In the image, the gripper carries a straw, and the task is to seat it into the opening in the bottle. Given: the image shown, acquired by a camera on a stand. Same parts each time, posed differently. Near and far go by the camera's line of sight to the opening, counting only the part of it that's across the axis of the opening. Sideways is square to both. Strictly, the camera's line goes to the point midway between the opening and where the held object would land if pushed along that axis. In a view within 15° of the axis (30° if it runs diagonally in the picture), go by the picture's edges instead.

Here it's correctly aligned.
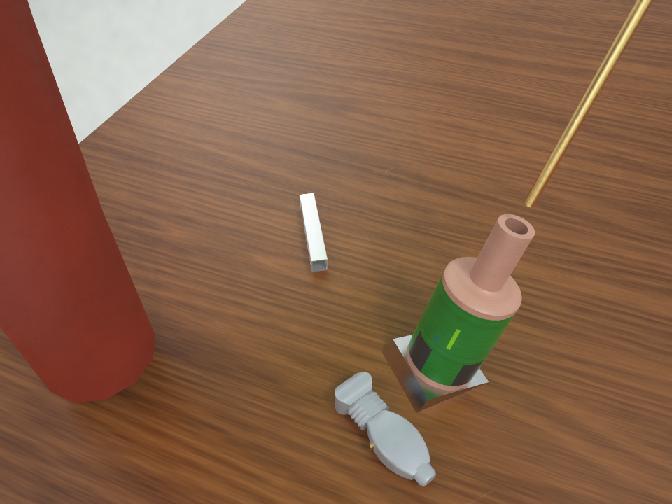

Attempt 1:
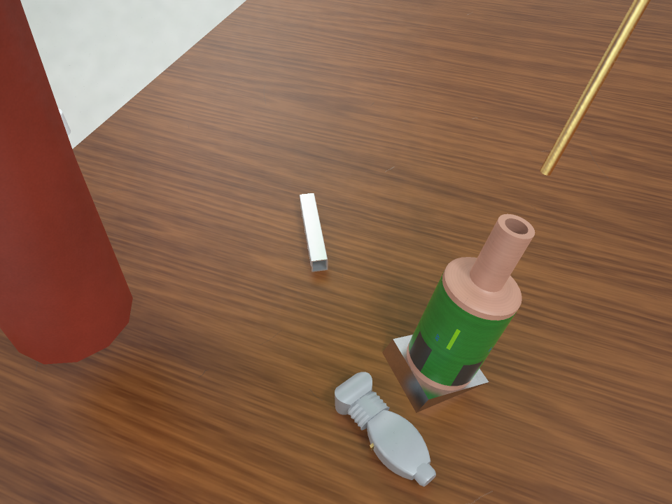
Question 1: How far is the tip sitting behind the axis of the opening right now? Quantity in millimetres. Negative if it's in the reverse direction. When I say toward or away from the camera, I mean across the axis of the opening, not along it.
-3.1
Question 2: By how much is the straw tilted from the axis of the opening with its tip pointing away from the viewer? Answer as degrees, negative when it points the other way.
1
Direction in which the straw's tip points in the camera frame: [-0.21, 0.72, 0.66]

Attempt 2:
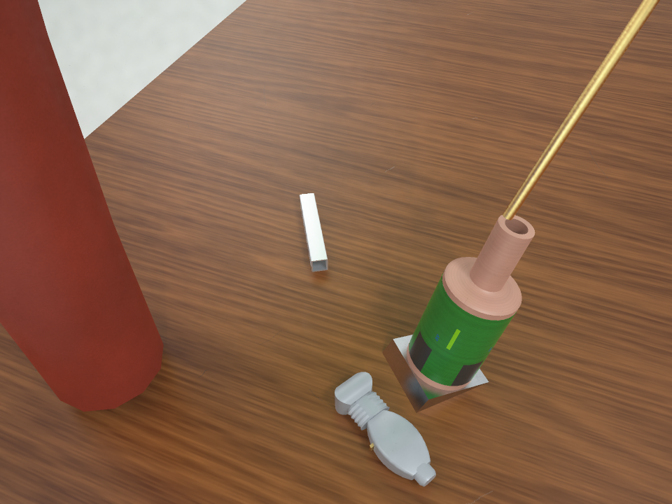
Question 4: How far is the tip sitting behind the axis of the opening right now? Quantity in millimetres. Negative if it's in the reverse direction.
-8.0
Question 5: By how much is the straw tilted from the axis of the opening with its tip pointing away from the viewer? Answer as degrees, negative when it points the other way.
-4
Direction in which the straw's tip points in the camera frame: [-0.32, 0.72, 0.61]

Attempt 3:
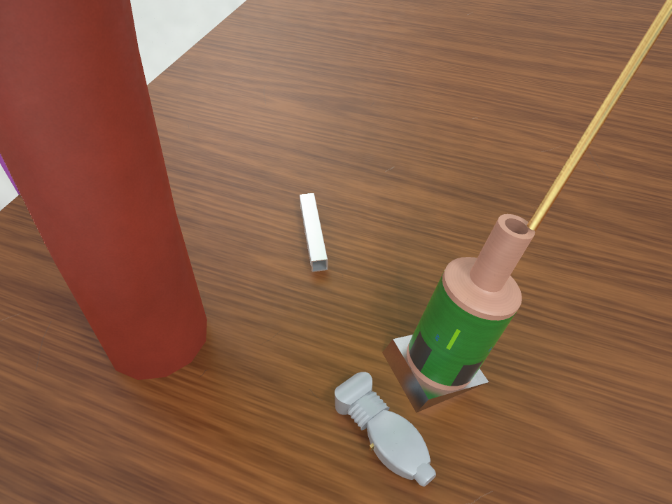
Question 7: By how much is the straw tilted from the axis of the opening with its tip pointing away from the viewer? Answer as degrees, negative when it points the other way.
-13
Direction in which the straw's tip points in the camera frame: [-0.35, 0.81, 0.48]

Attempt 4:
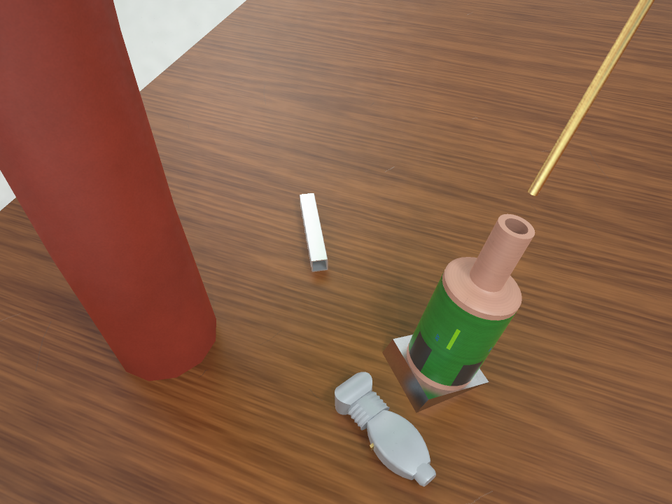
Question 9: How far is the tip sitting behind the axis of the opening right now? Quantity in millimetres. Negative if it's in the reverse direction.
3.4
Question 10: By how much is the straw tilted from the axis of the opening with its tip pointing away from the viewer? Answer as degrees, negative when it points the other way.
-10
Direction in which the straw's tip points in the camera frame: [-0.31, 0.79, 0.53]

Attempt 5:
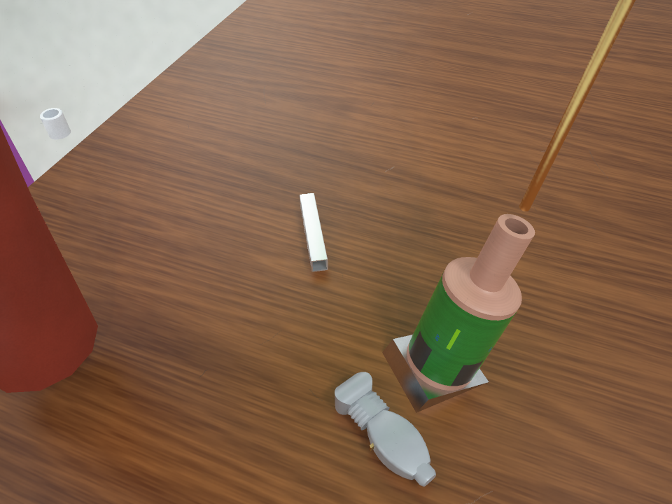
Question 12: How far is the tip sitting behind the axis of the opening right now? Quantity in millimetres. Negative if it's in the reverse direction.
1.9
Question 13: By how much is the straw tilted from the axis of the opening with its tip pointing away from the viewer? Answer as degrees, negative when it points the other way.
10
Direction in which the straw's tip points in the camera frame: [-0.09, 0.65, 0.75]
